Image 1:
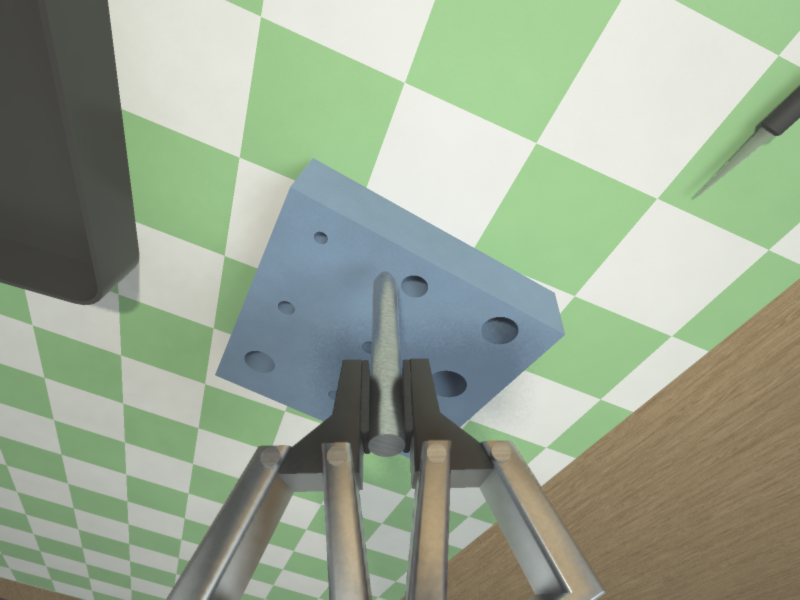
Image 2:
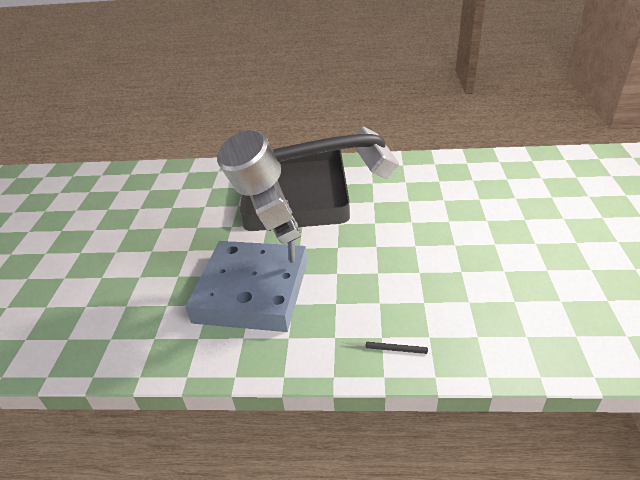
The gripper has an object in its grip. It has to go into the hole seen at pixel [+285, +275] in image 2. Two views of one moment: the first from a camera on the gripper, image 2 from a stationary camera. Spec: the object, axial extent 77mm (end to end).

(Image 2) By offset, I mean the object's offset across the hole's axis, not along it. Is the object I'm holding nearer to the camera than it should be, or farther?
It's farther than it should be.
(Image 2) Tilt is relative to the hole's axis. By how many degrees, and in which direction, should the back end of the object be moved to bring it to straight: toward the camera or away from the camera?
8.7°, away from the camera
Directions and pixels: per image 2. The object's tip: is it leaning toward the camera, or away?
away
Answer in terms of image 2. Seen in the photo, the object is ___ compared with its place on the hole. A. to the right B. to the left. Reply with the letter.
A
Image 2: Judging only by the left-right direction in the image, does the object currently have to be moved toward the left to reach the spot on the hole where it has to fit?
Yes
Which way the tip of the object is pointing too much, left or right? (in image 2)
It points too much to the left.
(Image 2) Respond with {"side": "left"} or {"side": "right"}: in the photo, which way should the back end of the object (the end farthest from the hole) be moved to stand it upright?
{"side": "left"}
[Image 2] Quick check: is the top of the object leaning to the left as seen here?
No.
